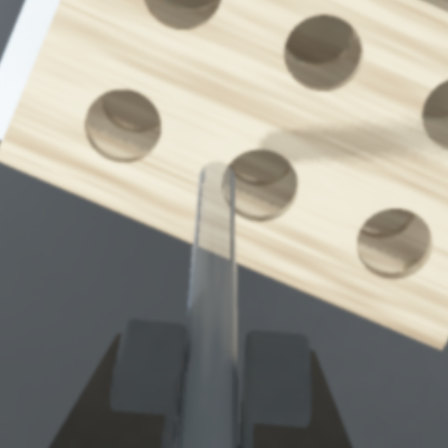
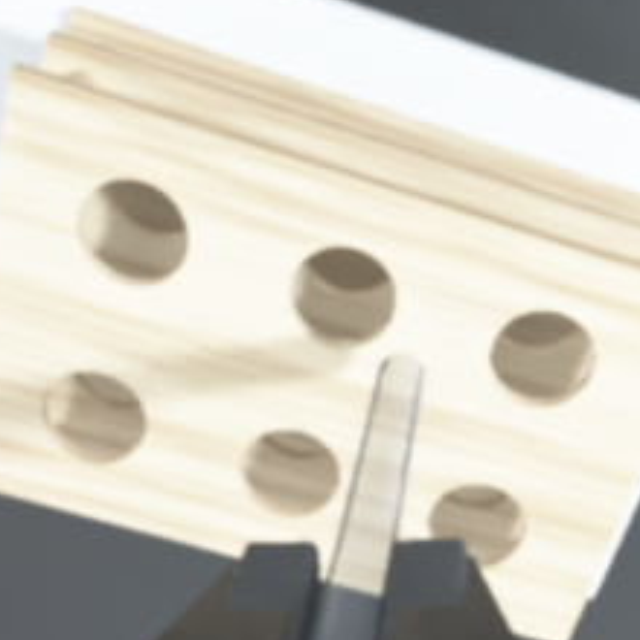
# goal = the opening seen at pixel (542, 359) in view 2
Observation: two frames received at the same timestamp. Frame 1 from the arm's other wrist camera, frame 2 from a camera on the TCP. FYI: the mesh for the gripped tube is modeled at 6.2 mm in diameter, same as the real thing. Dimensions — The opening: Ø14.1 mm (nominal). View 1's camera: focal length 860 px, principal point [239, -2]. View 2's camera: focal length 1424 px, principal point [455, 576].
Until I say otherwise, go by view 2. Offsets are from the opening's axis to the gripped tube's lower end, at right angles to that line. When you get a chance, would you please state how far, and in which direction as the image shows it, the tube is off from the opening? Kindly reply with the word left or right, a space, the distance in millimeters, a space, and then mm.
left 17.8 mm
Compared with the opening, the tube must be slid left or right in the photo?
Right
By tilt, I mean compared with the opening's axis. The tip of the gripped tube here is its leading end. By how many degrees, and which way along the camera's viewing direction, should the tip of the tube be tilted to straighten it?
3° toward the camera
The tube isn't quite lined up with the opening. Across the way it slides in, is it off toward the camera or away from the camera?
toward
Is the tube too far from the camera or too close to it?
Too close to the camera, by 3.3 mm.
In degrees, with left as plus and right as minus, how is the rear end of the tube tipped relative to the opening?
+2°
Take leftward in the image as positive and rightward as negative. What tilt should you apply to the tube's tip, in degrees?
2°
